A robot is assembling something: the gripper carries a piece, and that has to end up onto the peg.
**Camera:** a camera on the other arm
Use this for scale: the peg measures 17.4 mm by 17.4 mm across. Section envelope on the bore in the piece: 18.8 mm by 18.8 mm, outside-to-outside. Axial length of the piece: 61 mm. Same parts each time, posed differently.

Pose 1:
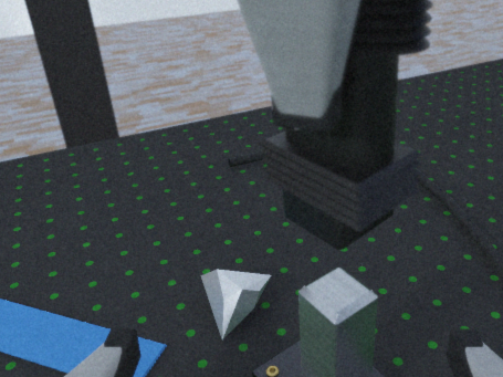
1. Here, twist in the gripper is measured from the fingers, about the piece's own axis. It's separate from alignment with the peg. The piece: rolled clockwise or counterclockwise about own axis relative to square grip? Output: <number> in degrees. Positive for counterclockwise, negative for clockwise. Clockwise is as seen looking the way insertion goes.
-27
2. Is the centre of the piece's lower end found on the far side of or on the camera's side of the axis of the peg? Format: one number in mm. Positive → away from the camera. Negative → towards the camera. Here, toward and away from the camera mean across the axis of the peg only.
0.0
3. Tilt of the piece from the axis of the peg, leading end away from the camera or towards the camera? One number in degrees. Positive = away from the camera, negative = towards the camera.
+2
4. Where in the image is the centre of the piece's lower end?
(338, 215)
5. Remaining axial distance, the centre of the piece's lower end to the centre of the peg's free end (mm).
26.6 mm

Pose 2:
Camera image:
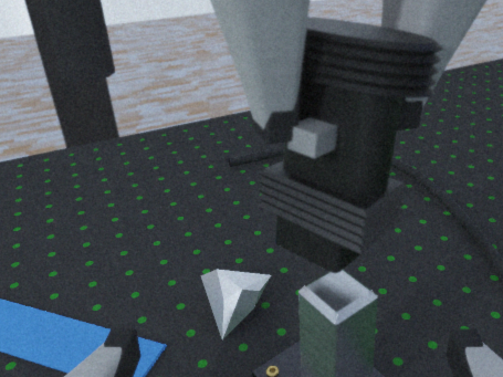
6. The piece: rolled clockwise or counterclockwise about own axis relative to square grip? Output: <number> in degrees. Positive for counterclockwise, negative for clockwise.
+29
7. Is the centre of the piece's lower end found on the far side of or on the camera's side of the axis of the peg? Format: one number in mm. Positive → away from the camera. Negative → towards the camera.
+3.7
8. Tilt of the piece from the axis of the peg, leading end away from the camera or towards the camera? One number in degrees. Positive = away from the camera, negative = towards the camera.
-5
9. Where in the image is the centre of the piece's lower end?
(325, 242)
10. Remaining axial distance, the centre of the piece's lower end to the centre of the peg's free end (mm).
14.2 mm

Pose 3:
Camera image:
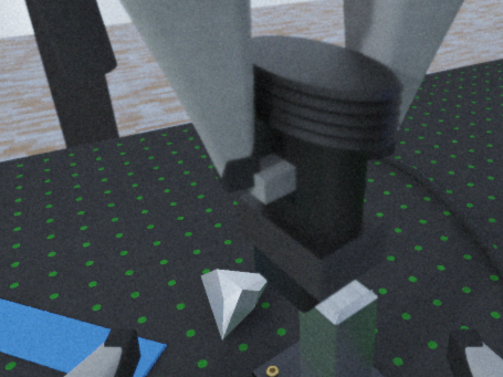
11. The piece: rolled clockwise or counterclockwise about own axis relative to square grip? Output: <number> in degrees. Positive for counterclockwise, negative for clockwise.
+18
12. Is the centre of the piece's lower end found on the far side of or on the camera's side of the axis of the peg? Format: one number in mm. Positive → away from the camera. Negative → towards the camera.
-5.7
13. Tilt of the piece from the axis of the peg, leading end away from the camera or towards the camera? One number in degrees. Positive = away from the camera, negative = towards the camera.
+3
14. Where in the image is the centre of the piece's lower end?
(307, 271)
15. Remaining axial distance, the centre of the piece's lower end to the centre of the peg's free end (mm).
11.5 mm

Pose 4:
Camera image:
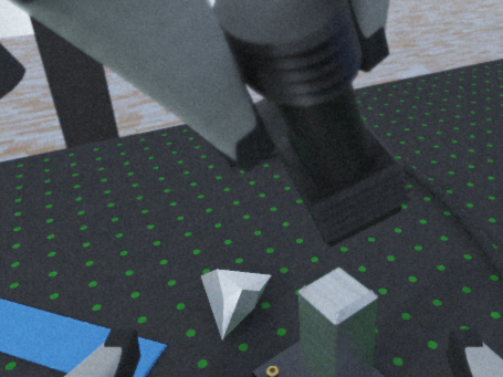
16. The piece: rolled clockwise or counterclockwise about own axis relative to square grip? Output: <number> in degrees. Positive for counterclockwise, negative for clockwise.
-21
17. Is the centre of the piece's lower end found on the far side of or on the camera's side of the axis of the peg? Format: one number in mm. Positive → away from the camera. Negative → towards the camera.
+1.6
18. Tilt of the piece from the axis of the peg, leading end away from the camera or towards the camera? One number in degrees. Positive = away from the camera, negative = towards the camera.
+16
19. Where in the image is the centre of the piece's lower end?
(349, 202)
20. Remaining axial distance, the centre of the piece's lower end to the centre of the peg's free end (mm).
29.6 mm

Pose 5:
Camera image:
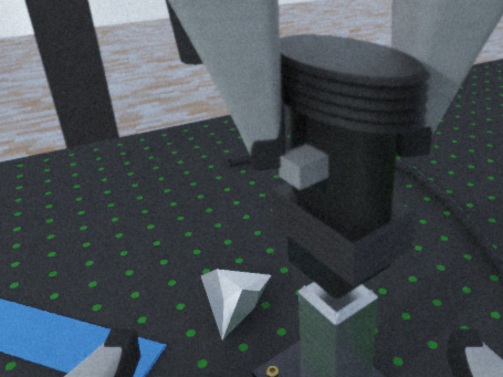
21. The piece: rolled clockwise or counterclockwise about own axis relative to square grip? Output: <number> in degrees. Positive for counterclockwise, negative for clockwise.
+30
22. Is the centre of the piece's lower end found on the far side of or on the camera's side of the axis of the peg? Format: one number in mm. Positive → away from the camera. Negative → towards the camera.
-0.4
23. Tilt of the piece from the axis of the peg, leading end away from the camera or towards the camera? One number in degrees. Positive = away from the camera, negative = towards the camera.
0
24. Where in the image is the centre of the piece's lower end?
(338, 262)
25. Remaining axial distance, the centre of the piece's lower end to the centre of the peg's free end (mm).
10.5 mm

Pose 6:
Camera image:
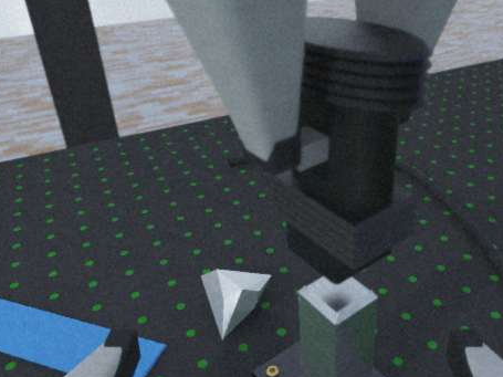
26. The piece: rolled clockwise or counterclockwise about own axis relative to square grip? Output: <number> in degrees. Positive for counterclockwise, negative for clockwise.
0
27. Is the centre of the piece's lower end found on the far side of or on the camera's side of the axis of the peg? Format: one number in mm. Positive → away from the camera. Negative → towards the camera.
0.0
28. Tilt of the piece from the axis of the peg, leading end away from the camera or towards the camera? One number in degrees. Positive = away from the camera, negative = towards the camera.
0
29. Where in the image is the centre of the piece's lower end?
(338, 249)
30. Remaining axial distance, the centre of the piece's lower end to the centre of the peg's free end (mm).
15.0 mm

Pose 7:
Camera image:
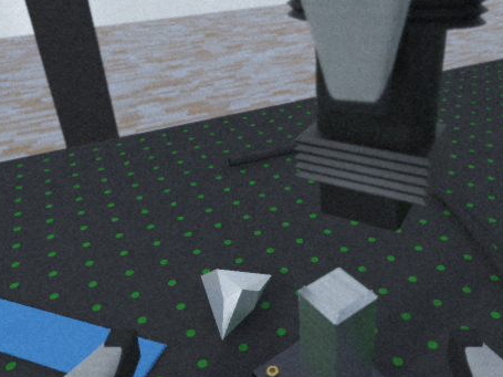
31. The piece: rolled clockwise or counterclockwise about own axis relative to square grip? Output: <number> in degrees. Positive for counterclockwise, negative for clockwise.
-10
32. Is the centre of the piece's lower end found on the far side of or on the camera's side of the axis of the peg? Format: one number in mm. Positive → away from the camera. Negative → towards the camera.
+4.3
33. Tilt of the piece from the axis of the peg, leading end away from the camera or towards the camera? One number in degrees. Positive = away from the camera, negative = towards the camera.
0
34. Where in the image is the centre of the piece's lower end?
(370, 201)
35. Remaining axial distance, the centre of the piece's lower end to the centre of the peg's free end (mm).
28.7 mm

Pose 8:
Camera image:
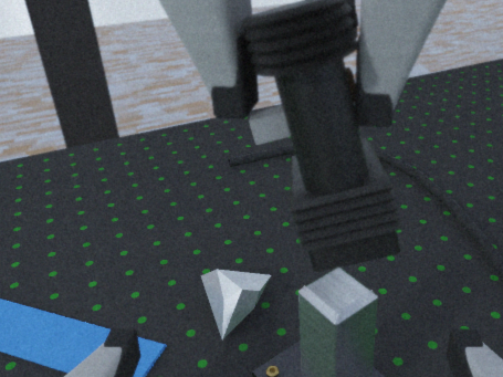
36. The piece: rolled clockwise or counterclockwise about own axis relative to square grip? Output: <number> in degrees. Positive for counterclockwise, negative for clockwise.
+13
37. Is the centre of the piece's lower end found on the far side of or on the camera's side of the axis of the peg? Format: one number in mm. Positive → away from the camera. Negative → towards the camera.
-6.8
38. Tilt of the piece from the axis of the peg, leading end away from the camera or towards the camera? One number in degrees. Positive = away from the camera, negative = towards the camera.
-7
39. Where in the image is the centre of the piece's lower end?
(352, 241)
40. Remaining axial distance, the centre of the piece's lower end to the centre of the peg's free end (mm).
23.1 mm
